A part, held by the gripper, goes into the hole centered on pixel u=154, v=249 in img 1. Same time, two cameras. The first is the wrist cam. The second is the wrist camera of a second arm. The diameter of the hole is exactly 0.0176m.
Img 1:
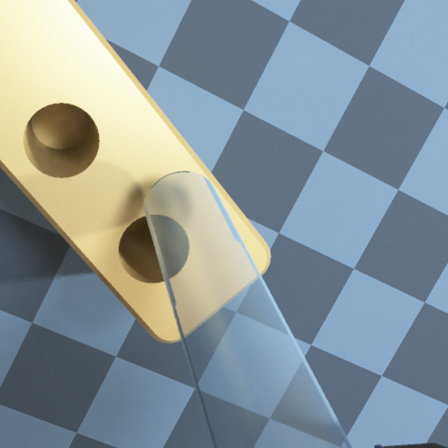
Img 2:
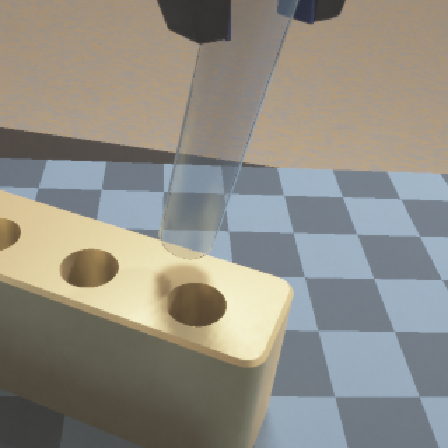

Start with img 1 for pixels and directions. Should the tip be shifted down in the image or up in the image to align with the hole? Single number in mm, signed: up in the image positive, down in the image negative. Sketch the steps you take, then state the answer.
Tip at (180, 202), hole at (154, 249)
Gap along the axis ≈ 11.9 mm
Pushed straight in, it lands at (170, 190)
Its miss has a component of 58.2 px up in the image
Scale that way ≈ 3.99 px/mm
Offset = 58.2 / 3.99 = 14.6 mm
Final answer: -14.6
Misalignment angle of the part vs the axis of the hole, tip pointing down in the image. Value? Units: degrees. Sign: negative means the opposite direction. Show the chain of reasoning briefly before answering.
Tip at (180, 202)
50 mm back along its center line: (245, 363)
If it were straight, that would be at (250, 284)
The difference has a component of 84.2 px down in the image
At about 6.44 px/mm, that's 84.2 / 6.44 = 13.1 mm
Its tail end leans asin(13.1 / 50) = 15° that way, so its tip points up in the image
Final answer: -15
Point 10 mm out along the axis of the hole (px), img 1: (161, 262)
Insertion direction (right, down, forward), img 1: [-0.12, -0.20, 0.97]
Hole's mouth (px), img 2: (196, 303)
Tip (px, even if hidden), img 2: (186, 238)
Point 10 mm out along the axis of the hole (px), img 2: (198, 277)
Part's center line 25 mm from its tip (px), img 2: (202, 179)
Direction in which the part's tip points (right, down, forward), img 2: [-0.20, 0.58, 0.79]
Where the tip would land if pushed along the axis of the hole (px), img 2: (184, 268)
